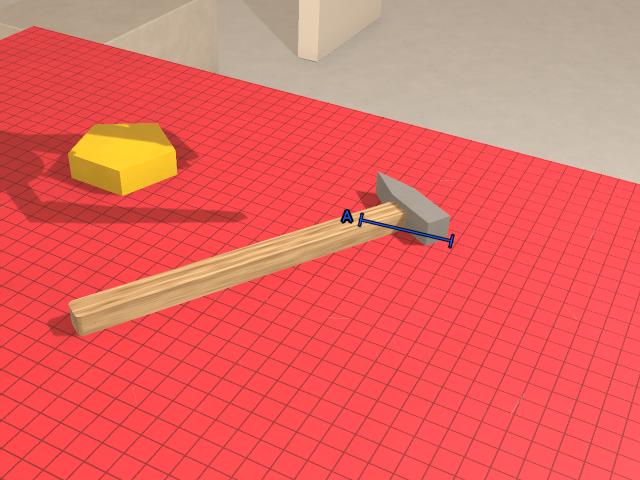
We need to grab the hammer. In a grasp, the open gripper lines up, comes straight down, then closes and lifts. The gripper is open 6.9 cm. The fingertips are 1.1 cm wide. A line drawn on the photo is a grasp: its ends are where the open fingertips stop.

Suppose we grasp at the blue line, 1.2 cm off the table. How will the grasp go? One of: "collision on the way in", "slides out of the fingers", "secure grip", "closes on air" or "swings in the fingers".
collision on the way in
